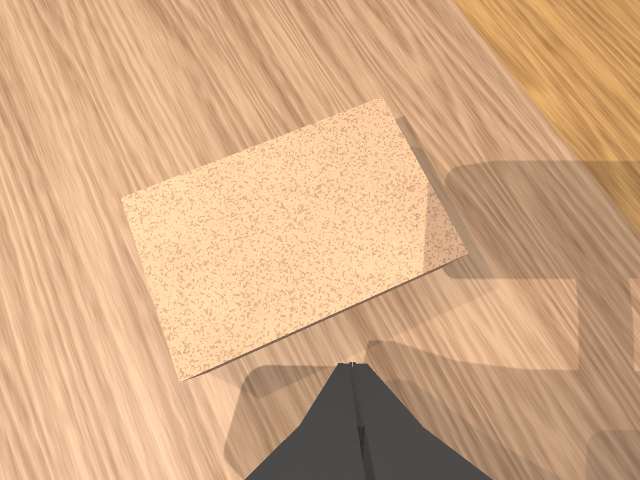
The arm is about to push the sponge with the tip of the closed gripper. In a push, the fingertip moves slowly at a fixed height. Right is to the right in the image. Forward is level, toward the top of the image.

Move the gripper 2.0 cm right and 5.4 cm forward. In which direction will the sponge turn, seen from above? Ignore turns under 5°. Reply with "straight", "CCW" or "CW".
CCW

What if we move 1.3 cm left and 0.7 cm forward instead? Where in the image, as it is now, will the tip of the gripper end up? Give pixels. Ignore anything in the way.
[308, 353]

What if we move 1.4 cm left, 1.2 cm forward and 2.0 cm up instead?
[303, 340]

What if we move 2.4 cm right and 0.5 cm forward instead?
[426, 361]

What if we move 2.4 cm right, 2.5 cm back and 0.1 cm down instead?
[434, 466]
